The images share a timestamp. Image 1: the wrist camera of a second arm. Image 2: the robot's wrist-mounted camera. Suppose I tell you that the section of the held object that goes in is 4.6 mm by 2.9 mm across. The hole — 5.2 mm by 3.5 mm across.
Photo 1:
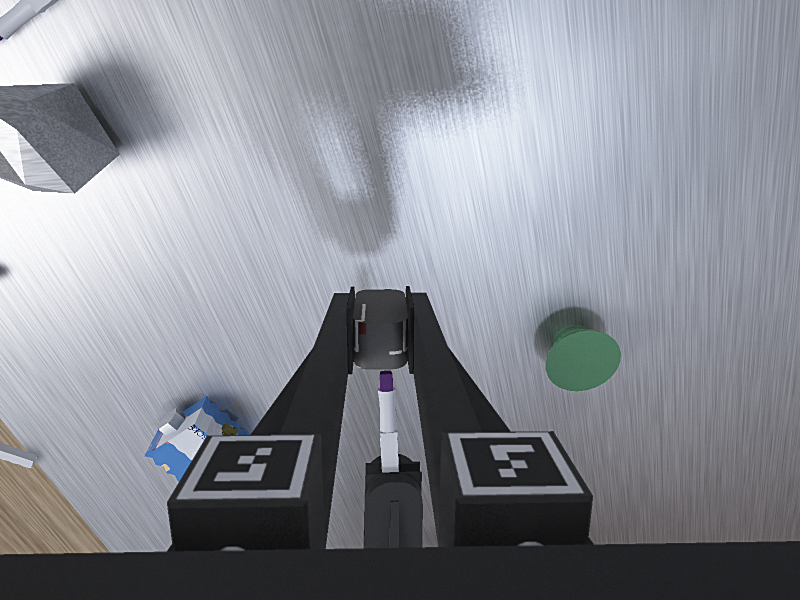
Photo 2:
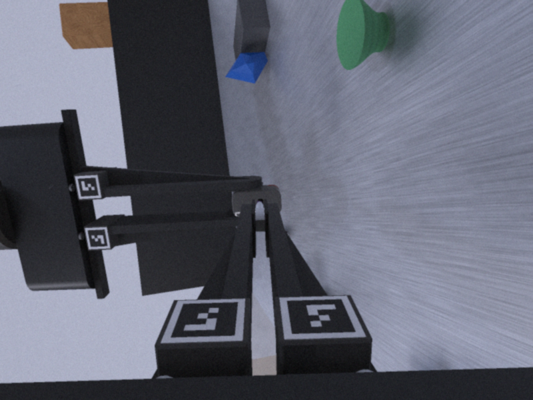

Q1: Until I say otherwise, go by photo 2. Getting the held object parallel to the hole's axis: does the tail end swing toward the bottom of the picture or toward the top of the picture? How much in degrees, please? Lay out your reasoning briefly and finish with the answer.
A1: Tip at (259, 204)
30 mm back along its center line: (260, 216)
If it were straight, that would be at (260, 218)
The difference has a component of 2.0 px toward the top of the picture
At about 1.79 px/mm, that's 2.0 / 1.79 = 1.1 mm
Its tail end leans asin(1.1 / 30) = 2° that way, so its tip points toward the bottom of the picture
So: down, 2°
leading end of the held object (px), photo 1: (385, 372)
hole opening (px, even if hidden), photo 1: (382, 345)
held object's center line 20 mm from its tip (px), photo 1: (388, 421)
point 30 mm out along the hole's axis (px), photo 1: (382, 421)
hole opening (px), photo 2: (260, 202)
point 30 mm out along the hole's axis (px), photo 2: (261, 215)
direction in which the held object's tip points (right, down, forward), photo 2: [-0.01, -0.20, 0.98]
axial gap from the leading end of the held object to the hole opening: 9.9 mm
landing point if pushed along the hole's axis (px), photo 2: (259, 200)
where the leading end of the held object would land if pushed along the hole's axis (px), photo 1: (385, 346)
